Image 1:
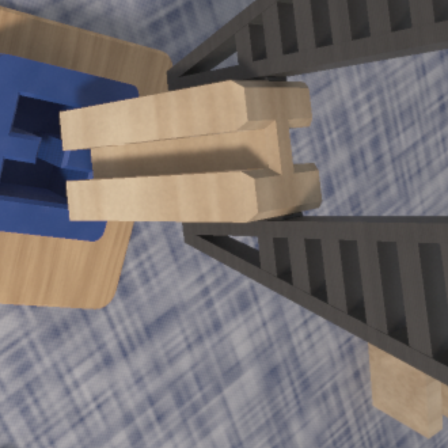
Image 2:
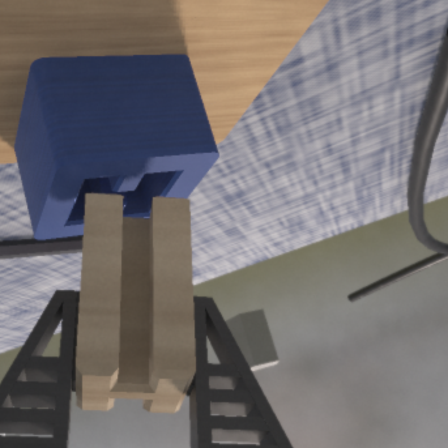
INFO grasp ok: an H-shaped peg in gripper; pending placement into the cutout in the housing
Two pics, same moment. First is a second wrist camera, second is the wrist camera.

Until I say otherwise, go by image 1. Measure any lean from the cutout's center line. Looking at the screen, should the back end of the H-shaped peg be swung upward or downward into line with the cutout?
downward

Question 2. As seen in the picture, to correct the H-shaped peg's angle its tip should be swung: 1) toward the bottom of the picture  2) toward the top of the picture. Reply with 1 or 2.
2

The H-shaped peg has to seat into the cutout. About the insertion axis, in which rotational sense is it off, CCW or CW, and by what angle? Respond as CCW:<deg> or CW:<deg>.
CCW:11.0

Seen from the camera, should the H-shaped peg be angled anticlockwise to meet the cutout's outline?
No

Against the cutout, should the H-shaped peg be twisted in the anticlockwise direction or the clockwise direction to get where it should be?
clockwise

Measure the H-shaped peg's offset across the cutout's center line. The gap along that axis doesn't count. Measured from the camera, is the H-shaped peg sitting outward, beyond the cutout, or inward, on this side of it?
Outward

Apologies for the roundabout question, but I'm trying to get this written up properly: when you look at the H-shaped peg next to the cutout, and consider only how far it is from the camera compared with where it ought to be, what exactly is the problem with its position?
It's too far from the camera

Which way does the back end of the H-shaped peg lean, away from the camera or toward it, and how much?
Away from the camera, 5.8 degrees.

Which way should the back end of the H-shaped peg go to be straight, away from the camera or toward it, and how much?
Toward the camera, 5.8 degrees.

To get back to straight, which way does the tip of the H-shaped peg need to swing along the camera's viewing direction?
Away from the camera
